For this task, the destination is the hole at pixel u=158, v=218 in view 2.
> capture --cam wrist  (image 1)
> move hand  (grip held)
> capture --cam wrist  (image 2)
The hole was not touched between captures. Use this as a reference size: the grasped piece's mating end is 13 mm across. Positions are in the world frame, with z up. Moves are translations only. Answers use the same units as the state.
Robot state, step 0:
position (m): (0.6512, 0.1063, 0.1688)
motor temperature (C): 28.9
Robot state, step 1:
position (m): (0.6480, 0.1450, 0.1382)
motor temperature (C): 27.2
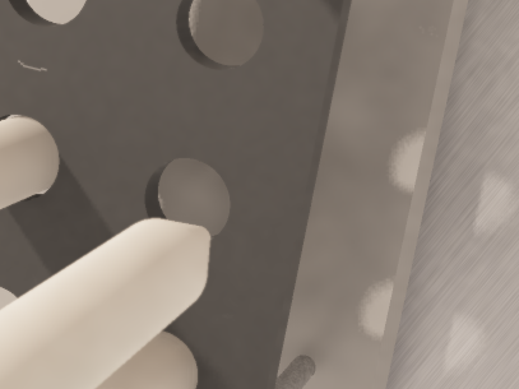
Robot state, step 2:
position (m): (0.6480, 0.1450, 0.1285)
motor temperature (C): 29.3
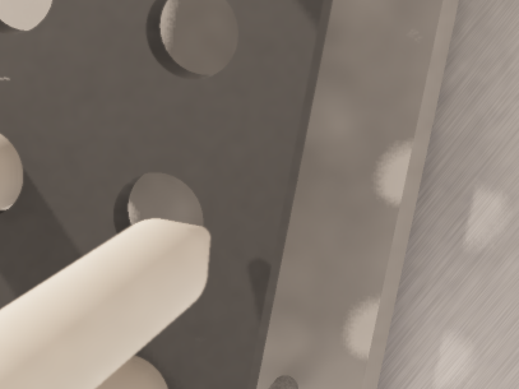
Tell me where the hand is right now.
(0.6480, 0.1450, 0.1285)
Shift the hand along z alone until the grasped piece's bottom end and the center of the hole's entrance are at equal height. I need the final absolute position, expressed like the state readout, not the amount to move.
(0.6480, 0.1450, 0.1199)
